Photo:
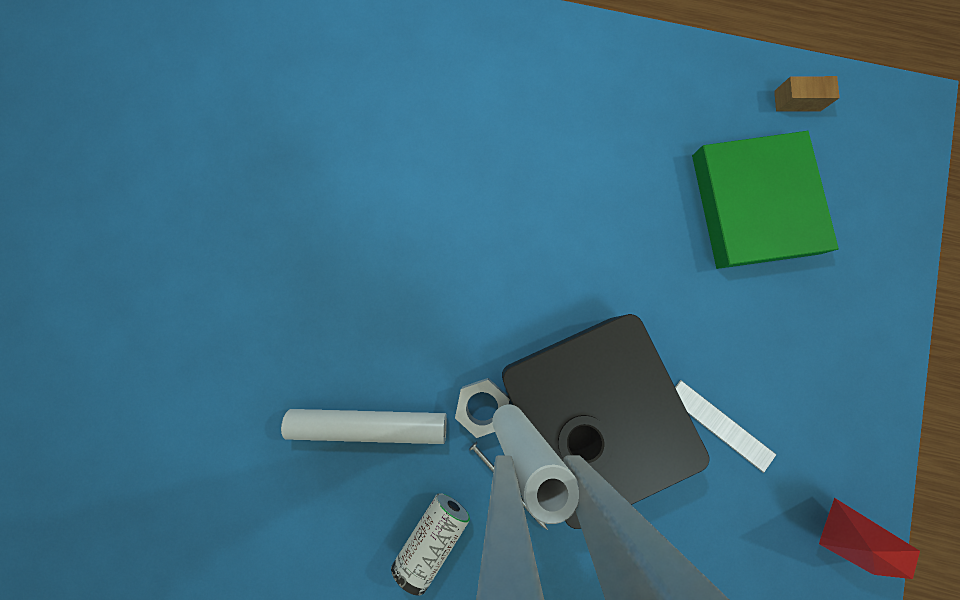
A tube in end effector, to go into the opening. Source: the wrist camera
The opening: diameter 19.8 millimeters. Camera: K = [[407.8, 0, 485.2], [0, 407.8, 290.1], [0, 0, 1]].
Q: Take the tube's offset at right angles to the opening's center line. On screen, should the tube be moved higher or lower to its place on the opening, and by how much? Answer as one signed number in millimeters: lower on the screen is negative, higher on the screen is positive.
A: -13.0 mm
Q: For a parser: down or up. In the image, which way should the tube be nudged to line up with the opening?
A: down
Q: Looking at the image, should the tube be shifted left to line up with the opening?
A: No
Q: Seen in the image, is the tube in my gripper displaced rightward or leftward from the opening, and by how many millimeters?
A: Leftward, 45.1 mm
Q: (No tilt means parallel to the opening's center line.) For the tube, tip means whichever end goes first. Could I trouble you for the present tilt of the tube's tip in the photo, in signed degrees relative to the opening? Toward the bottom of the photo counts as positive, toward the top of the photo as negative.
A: -3°
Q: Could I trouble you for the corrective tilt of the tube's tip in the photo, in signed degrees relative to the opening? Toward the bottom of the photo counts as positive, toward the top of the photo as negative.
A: +3°
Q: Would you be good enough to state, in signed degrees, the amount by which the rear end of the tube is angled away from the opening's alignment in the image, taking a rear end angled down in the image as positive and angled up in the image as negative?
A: +3°
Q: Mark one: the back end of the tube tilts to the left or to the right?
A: right
